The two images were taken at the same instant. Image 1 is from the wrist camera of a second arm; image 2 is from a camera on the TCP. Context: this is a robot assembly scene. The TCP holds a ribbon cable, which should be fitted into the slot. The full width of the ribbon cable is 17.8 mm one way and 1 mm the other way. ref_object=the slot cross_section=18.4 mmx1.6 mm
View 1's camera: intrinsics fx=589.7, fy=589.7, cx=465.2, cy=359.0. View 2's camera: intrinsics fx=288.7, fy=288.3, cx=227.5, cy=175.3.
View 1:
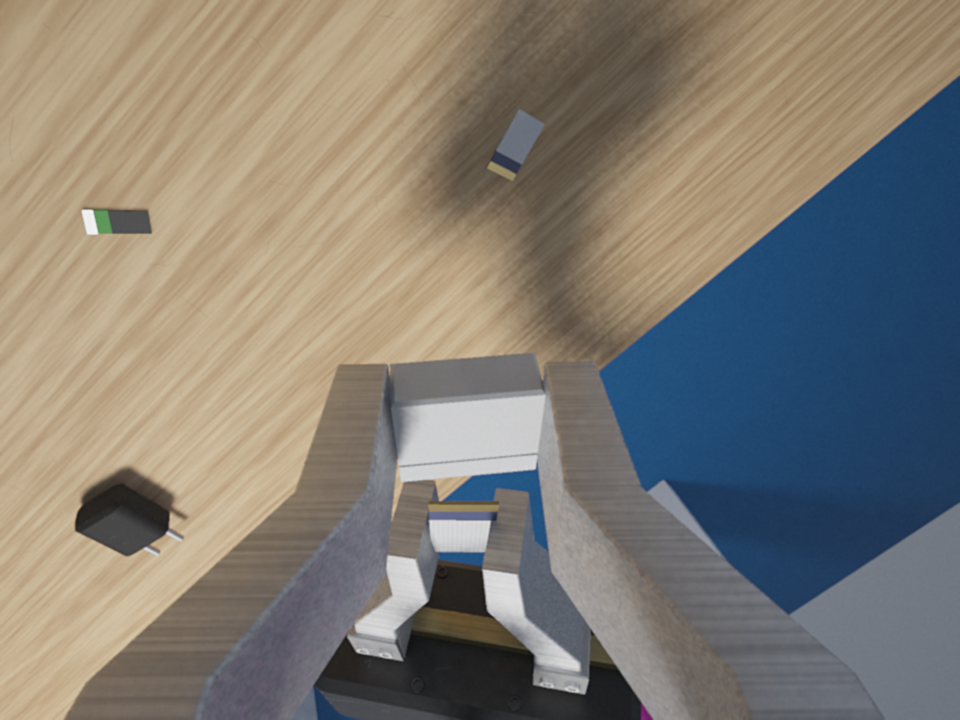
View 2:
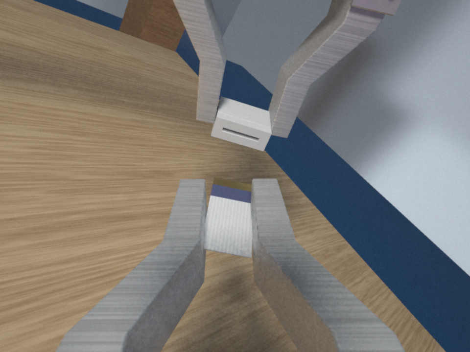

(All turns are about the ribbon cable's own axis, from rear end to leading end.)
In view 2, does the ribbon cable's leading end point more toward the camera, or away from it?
Away

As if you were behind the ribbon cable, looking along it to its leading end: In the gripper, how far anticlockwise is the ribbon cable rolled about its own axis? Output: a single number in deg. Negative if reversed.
-10

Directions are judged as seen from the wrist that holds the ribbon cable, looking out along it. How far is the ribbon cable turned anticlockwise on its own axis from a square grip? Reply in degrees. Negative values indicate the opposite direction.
-10

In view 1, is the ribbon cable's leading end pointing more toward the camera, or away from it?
Toward

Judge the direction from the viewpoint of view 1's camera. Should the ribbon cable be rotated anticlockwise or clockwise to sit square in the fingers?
Clockwise

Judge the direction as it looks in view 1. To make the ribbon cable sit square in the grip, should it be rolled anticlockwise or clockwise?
Clockwise
